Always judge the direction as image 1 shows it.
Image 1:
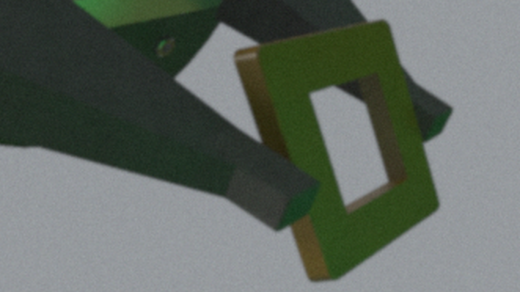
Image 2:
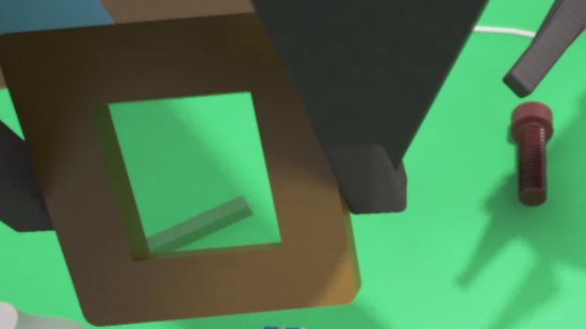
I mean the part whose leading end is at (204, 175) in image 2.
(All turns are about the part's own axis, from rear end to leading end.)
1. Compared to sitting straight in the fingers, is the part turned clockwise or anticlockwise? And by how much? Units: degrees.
2 degrees clockwise
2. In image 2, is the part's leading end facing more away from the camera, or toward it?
away
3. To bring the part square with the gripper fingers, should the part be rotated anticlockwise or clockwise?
anticlockwise
